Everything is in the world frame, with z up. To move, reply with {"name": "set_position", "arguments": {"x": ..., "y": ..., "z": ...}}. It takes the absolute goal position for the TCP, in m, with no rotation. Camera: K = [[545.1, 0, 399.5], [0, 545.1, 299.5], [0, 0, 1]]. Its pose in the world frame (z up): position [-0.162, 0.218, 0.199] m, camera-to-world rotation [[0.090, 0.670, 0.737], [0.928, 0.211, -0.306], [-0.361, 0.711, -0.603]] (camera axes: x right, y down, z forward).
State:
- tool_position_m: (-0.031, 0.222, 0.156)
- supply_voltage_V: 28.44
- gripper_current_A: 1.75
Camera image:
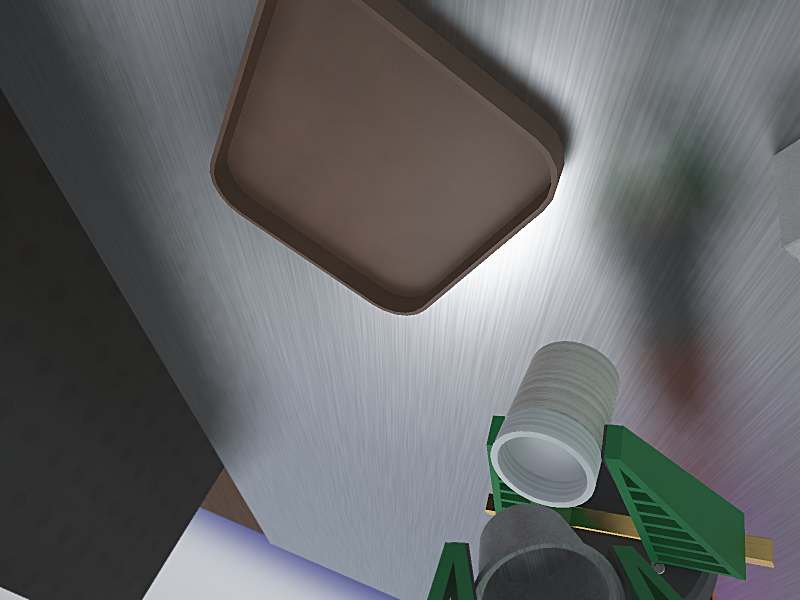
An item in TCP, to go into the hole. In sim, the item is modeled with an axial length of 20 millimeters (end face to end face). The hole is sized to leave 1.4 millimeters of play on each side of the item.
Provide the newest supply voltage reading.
28.44 V

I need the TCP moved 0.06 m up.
{"name": "set_position", "arguments": {"x": -0.031, "y": 0.222, "z": 0.216}}
